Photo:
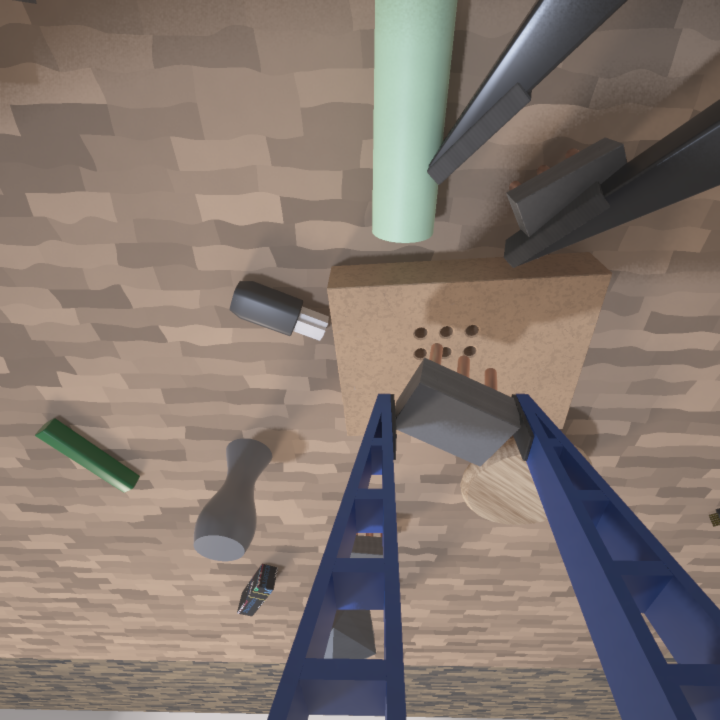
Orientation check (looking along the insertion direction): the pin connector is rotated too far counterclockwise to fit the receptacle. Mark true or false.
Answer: False
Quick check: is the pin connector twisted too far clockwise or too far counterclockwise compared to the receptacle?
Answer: clockwise
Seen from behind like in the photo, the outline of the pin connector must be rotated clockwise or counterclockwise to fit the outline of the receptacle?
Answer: counterclockwise
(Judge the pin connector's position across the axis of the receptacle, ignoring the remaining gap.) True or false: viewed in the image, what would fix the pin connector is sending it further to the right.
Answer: False
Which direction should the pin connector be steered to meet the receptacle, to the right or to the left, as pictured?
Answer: It should be steered to the left.
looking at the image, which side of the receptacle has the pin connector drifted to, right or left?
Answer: right
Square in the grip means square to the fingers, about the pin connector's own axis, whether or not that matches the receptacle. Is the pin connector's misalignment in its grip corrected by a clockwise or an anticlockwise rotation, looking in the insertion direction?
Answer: Anticlockwise
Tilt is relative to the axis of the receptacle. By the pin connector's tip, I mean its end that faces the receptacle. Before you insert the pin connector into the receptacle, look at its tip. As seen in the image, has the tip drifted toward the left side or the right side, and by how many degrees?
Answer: The right side, 11 degrees
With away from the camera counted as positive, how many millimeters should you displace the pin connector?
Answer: 7 mm
